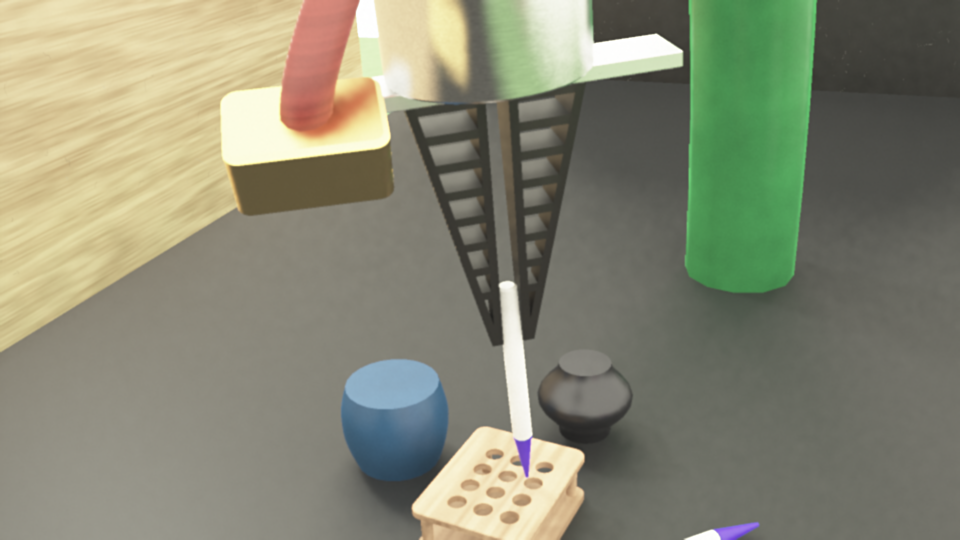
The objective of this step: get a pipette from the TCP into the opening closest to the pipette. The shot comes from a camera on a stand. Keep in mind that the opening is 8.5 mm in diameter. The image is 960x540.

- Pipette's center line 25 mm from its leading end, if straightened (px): [525, 428]
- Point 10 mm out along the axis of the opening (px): [533, 464]
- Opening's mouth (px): [533, 483]
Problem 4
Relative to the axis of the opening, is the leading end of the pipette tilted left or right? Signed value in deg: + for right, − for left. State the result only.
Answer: 4
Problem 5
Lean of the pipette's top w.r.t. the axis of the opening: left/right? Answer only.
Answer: Left
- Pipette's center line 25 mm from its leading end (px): [521, 429]
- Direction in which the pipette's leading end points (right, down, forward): [0.11, 0.90, 0.43]
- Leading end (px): [527, 476]
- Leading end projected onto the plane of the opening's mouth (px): [527, 479]
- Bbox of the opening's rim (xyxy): [523, 477, 543, 489]
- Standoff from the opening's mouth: 0.2 cm
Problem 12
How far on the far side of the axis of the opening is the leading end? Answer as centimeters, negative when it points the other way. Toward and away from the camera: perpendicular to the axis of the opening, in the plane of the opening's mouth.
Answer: 0.3
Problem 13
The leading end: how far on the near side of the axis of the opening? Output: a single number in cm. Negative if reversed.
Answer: -0.3
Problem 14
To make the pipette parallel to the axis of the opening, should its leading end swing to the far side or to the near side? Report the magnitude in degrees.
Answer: 0°
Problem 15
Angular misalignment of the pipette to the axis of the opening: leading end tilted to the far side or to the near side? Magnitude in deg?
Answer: 0°
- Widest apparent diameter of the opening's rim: 20 px
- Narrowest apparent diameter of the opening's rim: 12 px
